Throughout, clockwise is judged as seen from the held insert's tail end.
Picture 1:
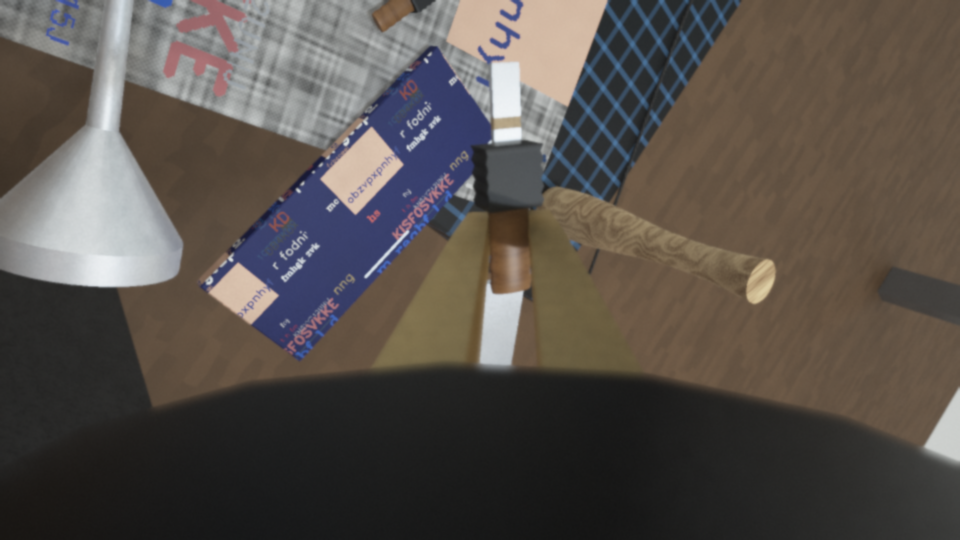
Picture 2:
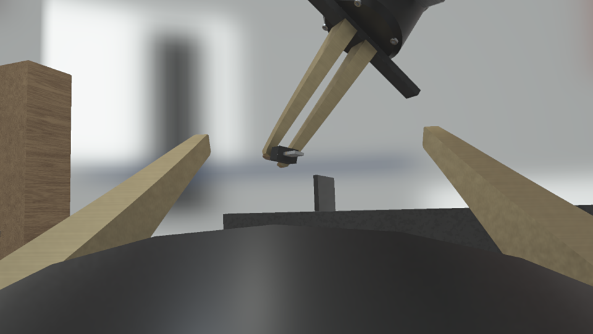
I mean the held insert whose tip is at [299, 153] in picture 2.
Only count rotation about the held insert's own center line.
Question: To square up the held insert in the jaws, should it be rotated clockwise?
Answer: no
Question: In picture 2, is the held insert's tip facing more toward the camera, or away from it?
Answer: toward
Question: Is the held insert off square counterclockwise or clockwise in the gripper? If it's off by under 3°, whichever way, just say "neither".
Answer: clockwise
